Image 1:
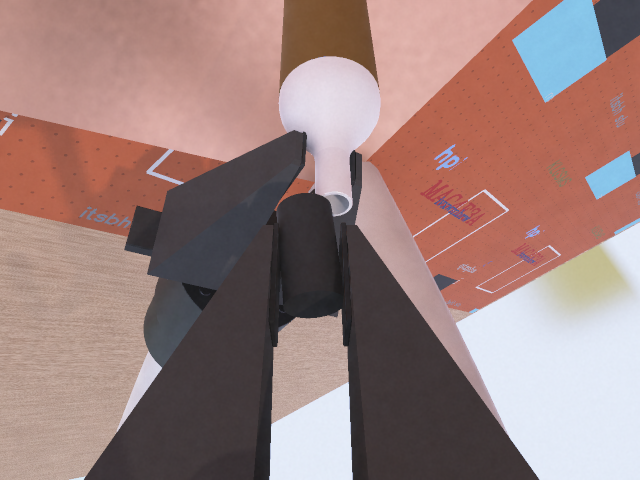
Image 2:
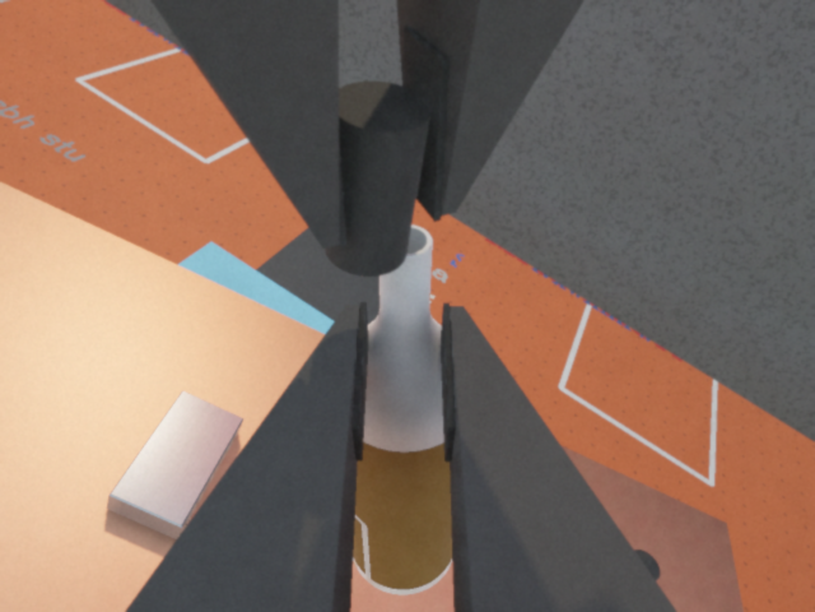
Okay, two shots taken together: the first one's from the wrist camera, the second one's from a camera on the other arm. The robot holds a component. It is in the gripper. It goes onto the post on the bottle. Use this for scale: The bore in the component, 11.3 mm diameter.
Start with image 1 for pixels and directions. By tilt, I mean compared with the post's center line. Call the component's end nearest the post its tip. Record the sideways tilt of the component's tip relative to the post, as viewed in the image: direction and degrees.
Left, 5°
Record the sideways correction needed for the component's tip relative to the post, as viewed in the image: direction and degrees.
Right, 5°
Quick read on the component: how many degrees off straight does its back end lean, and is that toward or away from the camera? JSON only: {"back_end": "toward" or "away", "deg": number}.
{"back_end": "away", "deg": 5}
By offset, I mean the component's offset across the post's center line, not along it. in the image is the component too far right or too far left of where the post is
too far left
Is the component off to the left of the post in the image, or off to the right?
It's off to the left.
